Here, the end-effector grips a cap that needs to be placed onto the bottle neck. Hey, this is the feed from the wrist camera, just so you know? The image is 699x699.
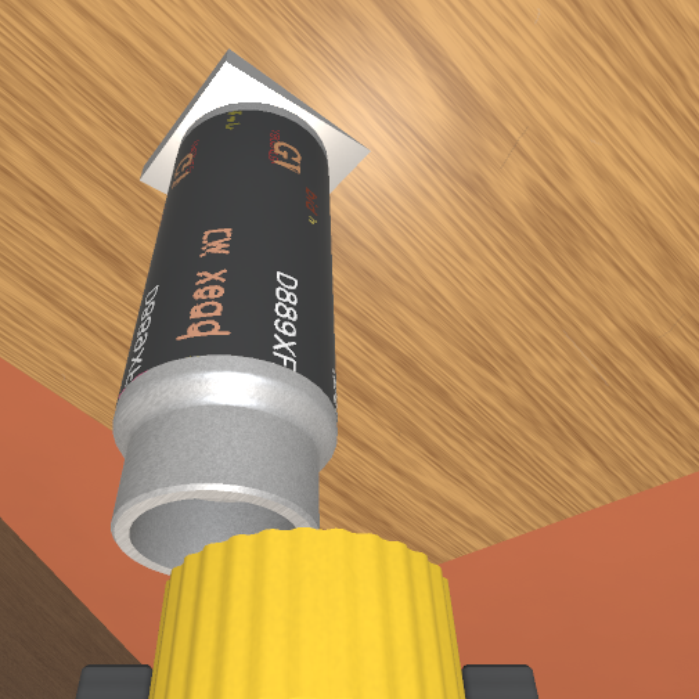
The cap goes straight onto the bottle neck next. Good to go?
No. Move the cap 15 mm to the left and 10 mm further from the camera. Then push it straight on.
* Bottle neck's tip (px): (215, 540)
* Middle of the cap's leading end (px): (307, 595)
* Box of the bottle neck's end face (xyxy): [114, 490, 315, 582]
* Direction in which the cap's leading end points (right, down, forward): [0.00, -0.63, 0.78]
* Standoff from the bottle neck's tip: 12 mm
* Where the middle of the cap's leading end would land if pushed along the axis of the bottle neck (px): (307, 514)
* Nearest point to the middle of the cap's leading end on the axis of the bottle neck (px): (207, 619)
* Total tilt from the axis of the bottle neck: 1°
